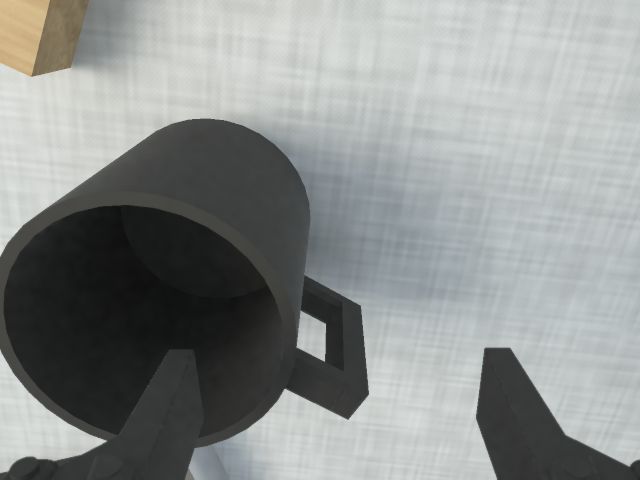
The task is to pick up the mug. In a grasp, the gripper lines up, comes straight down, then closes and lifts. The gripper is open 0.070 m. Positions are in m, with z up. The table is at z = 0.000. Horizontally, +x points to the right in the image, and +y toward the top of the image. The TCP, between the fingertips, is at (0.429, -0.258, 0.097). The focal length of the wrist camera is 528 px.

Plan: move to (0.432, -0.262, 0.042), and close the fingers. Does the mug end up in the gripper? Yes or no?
Yes

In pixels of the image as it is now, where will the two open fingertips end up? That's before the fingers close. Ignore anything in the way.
(245, 291) and (446, 289)

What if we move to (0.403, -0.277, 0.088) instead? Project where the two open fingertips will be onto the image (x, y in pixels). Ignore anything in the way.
(121, 416) and (369, 416)

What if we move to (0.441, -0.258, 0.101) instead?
(245, 398) and (536, 397)

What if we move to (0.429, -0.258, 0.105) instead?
(191, 408) and (488, 407)

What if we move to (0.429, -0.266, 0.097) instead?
(202, 410) and (476, 409)

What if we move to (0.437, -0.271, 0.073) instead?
(249, 368) and (482, 367)

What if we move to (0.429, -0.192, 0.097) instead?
(168, 118) and (521, 111)
